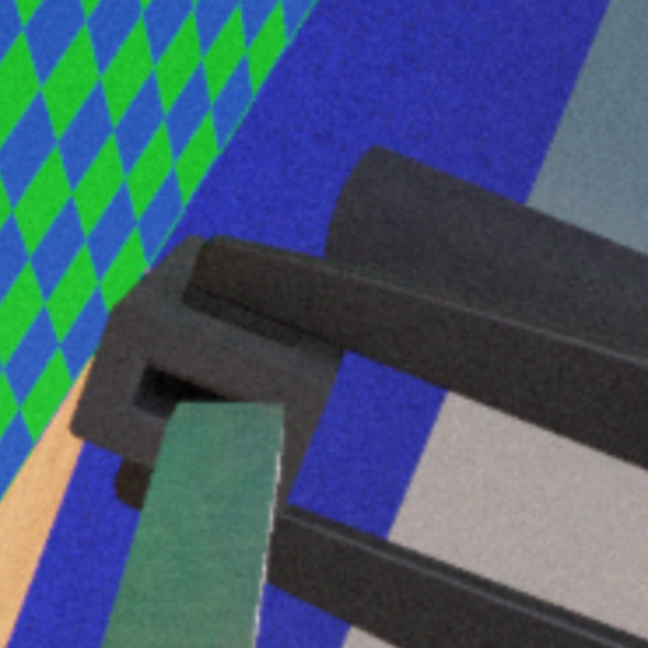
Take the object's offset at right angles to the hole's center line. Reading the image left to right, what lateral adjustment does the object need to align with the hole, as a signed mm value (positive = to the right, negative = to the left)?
-7.2 mm
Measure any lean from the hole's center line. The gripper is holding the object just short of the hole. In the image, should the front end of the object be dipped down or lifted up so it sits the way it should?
down
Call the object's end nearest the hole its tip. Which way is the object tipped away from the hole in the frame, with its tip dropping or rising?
rising
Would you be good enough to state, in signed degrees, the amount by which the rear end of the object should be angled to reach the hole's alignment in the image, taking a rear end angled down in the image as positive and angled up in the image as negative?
-6°
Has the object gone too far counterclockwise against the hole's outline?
Yes
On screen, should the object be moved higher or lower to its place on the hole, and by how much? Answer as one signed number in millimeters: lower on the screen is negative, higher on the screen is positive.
-6.5 mm
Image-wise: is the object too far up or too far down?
Too far up
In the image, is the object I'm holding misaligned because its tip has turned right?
No
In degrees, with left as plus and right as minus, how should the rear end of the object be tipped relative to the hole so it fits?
+3°
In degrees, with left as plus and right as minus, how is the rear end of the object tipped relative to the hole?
-3°
